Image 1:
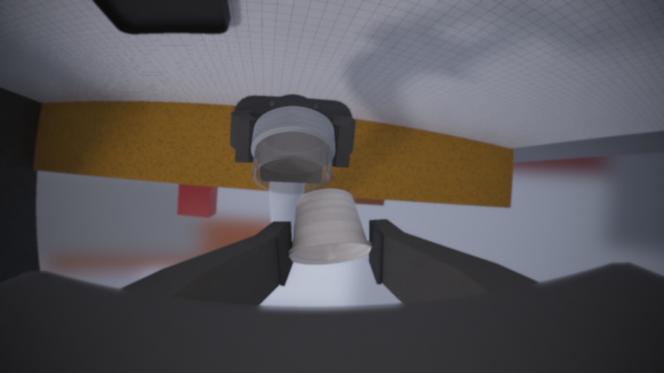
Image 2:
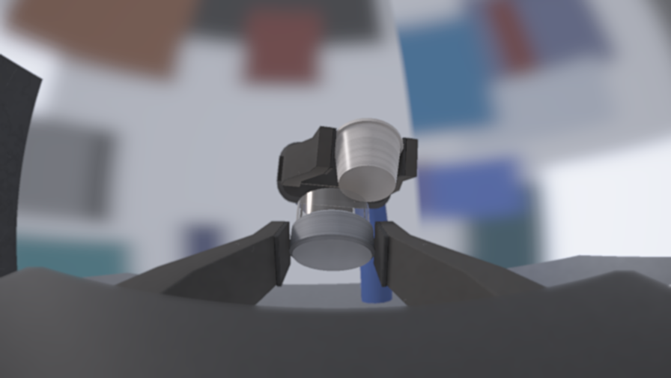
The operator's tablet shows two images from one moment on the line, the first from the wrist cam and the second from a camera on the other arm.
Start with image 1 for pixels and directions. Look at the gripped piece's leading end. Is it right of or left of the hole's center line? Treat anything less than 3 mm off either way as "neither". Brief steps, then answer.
Leading end at (324, 201), hole at (292, 177)
Gap along the axis ≈ 4.4 mm
Pushed straight in, it lands at (324, 193)
Its miss has a component of 32.0 px right
Scale that way ≈ 2.32 px/mm
Offset = 32.0 / 2.32 = 13.8 mm
=> right
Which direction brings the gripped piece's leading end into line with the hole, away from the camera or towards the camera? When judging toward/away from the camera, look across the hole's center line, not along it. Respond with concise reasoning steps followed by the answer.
Leading end at (324, 201), hole at (292, 177)
Gap along the axis ≈ 4.4 mm
Pushed straight in, it lands at (324, 193)
Its miss has a component of 15.3 px away from the camera
Scale that way ≈ 1.07 px/mm
Offset = 15.3 / 1.07 = 14.3 mm
=> towards
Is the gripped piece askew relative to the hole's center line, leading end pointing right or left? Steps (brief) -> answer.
Leading end at (324, 201)
20 mm back along its center line: (329, 244)
If it were straight, that would be at (326, 245)
The difference has a component of 3.2 px right
At about 2.38 px/mm, that's 3.2 / 2.38 = 1.3 mm
Its back end leans asin(1.3 / 20) = 4° that way, so its leading end points left
=> left
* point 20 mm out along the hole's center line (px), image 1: (291, 224)
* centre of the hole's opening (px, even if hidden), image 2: (332, 209)
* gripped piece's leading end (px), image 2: (367, 185)
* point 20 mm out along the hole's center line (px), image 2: (333, 176)
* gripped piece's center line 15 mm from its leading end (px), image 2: (367, 160)
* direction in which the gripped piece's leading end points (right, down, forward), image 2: [-0.08, 0.79, -0.61]
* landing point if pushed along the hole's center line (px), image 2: (367, 193)
